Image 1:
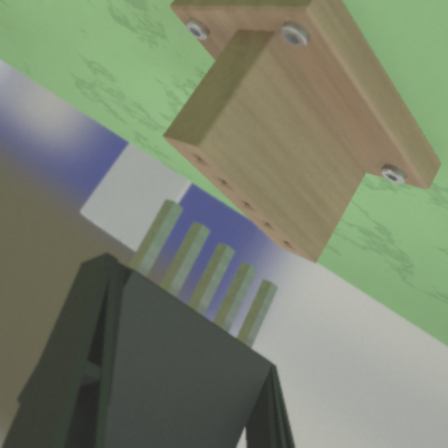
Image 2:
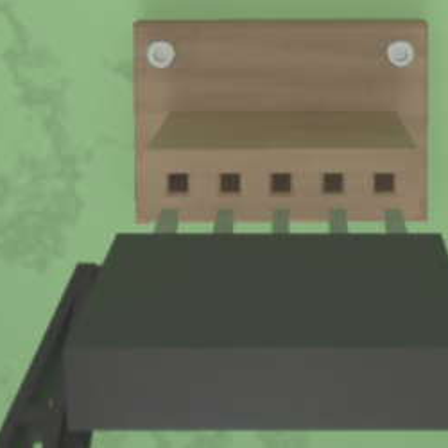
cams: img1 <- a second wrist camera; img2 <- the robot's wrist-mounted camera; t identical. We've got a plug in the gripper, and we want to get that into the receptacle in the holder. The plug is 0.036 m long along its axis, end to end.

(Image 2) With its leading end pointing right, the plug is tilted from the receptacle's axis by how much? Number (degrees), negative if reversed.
0
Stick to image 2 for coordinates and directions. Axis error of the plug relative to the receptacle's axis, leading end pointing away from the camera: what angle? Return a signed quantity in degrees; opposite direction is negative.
-7
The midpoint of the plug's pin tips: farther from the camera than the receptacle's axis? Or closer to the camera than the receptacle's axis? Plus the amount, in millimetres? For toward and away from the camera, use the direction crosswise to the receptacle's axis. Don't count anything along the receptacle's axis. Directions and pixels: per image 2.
Farther, 1.9 mm
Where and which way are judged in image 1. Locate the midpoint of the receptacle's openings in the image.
(244, 204)
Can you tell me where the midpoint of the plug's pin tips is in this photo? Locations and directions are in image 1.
(226, 246)
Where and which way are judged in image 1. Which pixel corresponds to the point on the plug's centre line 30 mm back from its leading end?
(145, 411)
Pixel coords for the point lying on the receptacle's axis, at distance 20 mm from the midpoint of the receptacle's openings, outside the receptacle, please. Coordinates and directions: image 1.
(186, 297)
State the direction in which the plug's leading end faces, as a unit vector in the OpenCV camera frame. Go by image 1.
[0.46, -0.80, 0.39]
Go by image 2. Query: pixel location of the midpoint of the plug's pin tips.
(281, 216)
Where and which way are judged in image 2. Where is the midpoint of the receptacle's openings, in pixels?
(281, 183)
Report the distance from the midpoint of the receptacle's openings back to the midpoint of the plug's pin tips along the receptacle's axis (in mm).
8.7 mm
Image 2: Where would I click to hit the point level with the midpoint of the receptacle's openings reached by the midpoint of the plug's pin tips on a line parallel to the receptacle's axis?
(282, 196)
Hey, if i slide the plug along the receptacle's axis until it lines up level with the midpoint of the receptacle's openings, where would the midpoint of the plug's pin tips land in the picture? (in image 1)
(251, 207)
